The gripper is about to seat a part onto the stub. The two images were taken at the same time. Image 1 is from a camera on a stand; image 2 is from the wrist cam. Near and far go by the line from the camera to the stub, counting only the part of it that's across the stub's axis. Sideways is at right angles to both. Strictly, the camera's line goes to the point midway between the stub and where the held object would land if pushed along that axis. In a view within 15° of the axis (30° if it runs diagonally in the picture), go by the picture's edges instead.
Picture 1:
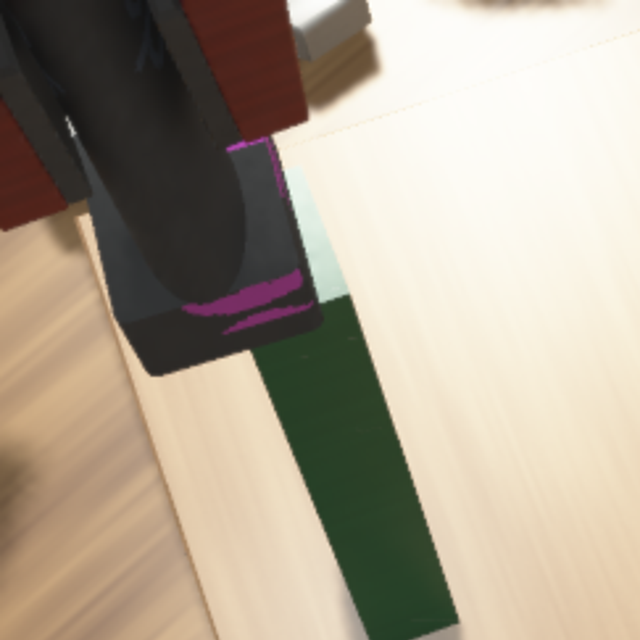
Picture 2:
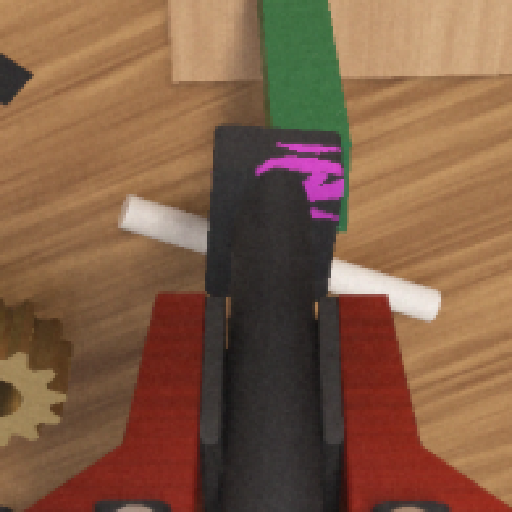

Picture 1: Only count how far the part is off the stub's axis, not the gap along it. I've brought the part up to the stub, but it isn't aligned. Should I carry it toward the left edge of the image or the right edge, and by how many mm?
The right edge, 5 mm

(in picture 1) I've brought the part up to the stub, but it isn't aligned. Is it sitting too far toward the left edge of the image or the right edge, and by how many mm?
The left edge, 5 mm

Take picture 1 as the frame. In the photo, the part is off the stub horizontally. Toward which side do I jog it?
The right side

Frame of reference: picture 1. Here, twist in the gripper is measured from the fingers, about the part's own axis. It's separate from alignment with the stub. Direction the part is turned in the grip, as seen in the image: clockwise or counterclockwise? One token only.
clockwise

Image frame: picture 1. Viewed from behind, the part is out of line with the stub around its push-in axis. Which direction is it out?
Clockwise

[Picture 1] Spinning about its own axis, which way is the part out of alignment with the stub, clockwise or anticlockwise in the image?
It's out clockwise.

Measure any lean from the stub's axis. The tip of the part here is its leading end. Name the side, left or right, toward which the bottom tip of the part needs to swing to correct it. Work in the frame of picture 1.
left
